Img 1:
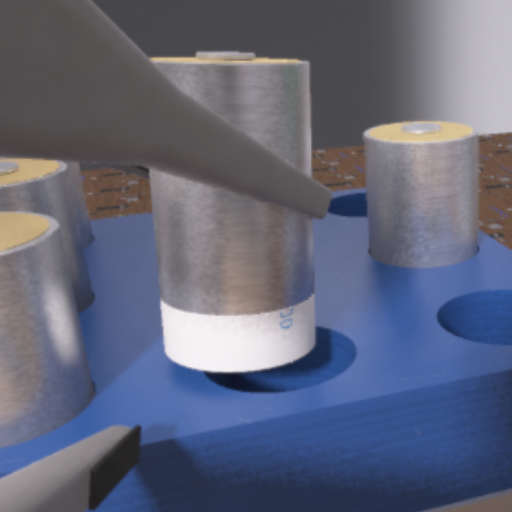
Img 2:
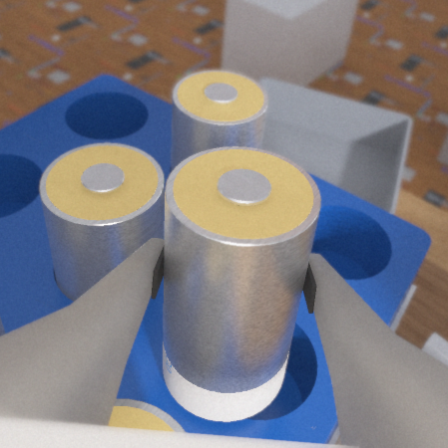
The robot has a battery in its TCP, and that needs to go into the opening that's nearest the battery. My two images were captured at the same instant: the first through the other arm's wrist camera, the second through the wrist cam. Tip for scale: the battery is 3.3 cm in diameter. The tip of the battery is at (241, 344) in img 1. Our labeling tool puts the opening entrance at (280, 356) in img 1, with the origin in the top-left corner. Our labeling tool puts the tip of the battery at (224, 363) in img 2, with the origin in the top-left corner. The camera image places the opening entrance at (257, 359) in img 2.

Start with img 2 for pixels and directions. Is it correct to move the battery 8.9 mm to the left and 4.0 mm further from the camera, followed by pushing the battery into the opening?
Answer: No. That move goes the wrong way. Tilt the battery's upper end 5 degrees nearer to the camera, pivoting on its leading end. Shift the battery 8.9 mm to the right and 4.0 mm further from the camera. Then guide it straight in.
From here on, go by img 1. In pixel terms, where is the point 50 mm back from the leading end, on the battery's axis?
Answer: (229, 116)
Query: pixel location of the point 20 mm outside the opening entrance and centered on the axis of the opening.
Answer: (271, 271)
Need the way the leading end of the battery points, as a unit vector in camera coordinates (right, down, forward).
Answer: [-0.02, 0.94, 0.33]
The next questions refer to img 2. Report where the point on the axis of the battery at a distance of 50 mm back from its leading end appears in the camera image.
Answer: (239, 227)
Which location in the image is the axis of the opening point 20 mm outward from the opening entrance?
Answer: (266, 318)
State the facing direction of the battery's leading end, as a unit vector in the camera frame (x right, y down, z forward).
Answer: [-0.10, 0.82, 0.56]
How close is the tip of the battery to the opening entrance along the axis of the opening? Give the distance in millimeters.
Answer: 1.5 mm
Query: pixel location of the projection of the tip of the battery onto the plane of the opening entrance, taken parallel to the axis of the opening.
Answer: (223, 366)
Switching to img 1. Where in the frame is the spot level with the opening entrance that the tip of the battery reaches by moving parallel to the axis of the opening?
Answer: (242, 350)
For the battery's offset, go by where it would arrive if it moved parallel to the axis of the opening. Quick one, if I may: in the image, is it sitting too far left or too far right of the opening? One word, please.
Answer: left
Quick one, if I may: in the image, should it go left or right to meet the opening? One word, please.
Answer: right
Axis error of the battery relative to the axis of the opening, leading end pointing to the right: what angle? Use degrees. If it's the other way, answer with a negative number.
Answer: -4
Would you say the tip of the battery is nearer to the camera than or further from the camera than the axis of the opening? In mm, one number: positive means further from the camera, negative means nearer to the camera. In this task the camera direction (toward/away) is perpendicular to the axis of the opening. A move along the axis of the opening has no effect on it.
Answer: +5.4
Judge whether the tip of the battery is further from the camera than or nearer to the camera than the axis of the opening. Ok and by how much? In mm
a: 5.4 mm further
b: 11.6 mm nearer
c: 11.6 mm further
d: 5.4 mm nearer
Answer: a
